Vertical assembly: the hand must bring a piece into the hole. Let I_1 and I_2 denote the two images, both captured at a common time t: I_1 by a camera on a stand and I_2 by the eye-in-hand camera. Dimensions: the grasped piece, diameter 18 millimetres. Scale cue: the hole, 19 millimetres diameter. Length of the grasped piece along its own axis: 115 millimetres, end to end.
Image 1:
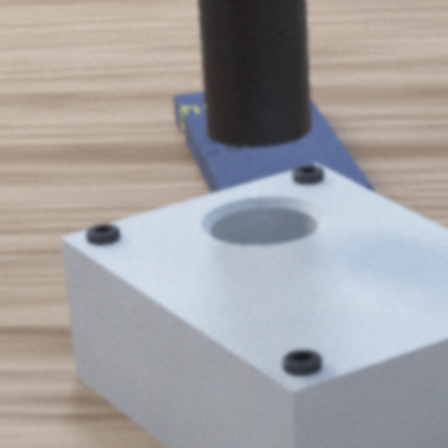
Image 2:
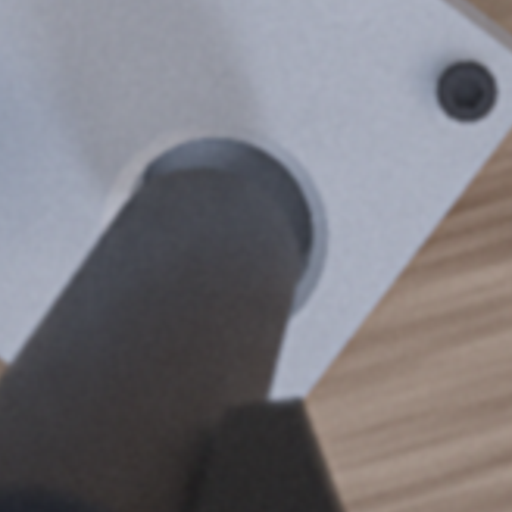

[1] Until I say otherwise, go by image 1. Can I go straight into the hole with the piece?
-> Yes. It's lined up and straight, so push it straight in.

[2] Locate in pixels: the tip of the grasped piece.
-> [258, 129]

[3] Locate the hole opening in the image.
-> [263, 220]

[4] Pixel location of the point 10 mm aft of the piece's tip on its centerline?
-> [255, 72]

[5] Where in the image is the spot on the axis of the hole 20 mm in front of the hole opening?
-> [257, 110]

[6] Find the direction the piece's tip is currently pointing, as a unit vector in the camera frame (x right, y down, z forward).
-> [0.06, 0.87, 0.50]

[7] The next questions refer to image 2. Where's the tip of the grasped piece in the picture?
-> [200, 265]

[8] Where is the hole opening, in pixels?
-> [215, 236]

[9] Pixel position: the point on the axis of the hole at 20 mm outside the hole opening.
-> [198, 271]

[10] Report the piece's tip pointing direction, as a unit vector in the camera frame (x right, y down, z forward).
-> [0.02, -0.12, 0.99]

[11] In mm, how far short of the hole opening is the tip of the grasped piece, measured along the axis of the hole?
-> 16.7 mm

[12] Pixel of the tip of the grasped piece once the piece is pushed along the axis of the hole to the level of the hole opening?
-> [214, 236]

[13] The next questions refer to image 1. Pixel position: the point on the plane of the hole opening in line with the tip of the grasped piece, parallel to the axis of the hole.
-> [263, 220]

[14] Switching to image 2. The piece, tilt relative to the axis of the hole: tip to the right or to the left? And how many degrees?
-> 0°
